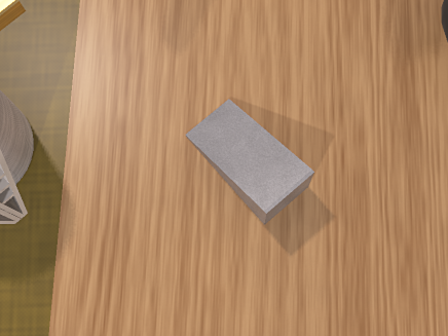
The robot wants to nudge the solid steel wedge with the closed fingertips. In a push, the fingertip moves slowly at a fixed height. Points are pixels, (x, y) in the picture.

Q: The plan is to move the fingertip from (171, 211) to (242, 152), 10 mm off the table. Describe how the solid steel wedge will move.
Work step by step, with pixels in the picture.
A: In the picture, it goes mostly right.
The center of mass is at (258, 168).
The push's line passes above the center of mass.
Pushing right, above the center of mass, turns it clockwise.
Answer: It slides, and turns clockwise by about 25° (seen from above).
